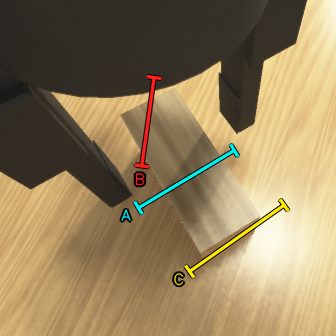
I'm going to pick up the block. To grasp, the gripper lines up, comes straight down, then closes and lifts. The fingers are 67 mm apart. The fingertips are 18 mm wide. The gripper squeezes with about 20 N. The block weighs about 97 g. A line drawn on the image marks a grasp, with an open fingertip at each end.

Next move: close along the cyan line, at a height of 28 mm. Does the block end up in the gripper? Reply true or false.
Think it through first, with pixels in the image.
Open fingertips: (138, 207) and (234, 150)
Way in: clear.
The fingers overlap it by 22 mm from their tips.
Width at the pads: 35 mm
Once gripped, the pads press on it head-on.
Weight: about 97 g
Center of mass: (190, 178), 1 mm horizontally from the middle of where it's gripped
The pads can hold that.
Answer: true
